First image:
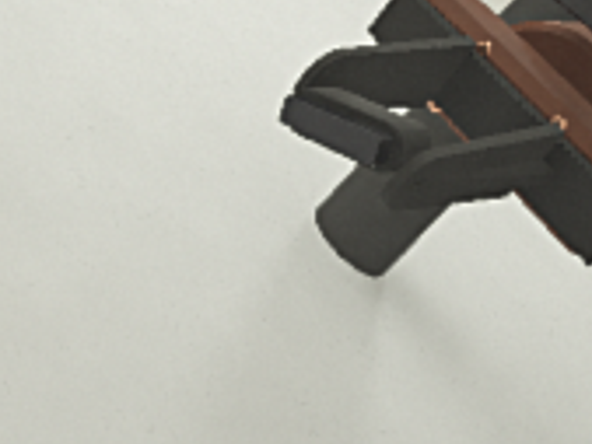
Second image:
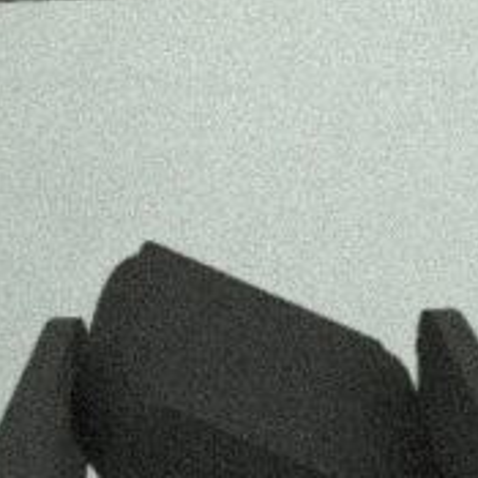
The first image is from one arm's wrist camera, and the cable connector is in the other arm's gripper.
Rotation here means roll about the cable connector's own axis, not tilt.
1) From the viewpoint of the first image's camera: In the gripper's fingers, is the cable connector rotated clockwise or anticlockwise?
Anticlockwise
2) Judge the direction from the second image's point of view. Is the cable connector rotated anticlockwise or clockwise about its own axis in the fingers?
Clockwise
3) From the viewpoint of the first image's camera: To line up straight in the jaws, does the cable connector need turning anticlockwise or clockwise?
Clockwise
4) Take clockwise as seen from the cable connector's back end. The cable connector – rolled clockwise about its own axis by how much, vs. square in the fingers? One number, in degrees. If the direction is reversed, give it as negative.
+25
